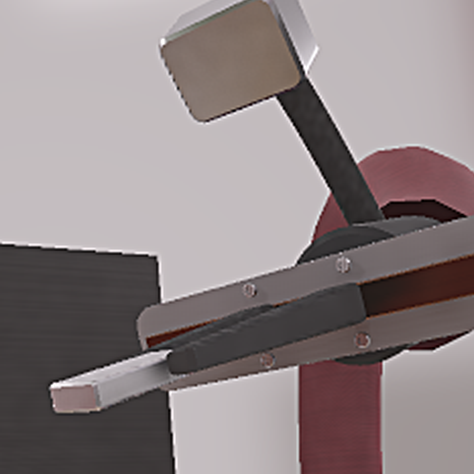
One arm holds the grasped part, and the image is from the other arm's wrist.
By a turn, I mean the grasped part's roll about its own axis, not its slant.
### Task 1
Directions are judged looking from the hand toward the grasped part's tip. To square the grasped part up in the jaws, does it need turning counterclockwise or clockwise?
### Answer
clockwise
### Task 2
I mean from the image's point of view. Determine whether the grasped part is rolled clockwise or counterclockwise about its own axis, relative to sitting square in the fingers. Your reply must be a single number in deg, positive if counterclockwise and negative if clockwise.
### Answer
-6.0
